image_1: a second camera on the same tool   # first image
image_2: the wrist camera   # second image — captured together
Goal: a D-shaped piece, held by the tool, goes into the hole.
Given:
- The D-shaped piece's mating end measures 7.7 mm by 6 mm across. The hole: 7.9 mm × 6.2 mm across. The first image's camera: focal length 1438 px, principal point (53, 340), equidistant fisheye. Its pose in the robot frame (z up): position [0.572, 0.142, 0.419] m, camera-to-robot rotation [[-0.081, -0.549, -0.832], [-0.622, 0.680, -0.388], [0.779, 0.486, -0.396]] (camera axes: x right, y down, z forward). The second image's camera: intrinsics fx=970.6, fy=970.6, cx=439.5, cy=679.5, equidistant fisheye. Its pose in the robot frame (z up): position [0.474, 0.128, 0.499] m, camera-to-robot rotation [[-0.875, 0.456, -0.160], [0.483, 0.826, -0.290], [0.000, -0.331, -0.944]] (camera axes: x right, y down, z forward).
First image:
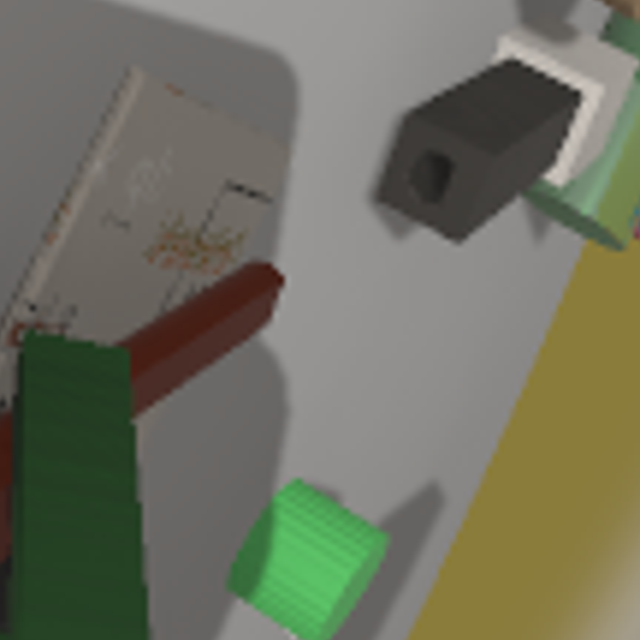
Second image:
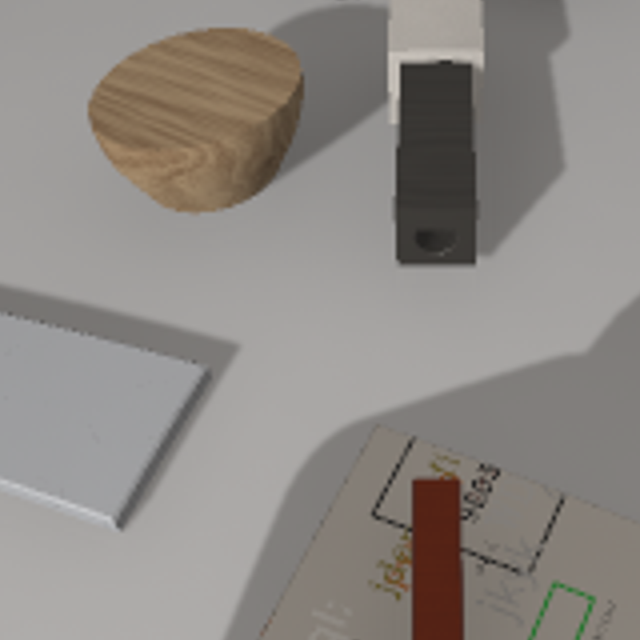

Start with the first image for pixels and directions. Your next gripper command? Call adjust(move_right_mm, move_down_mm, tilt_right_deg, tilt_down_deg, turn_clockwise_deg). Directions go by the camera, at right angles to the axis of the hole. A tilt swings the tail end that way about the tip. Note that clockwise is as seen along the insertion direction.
adjust(-0.1, 0.0, 0, 0, 0)
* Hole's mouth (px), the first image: (433, 178)
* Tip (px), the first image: (261, 292)
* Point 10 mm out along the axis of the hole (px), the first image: (407, 195)
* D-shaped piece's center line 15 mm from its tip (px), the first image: (194, 337)
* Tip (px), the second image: (436, 485)
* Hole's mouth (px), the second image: (436, 238)
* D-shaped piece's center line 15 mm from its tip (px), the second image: (437, 573)
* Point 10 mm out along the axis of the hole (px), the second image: (436, 277)
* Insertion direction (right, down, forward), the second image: [0.00, -0.94, 0.33]
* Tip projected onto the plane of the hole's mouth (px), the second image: (435, 238)
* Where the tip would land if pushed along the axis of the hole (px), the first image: (433, 178)
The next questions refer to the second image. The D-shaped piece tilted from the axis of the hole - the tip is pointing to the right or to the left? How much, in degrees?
0°
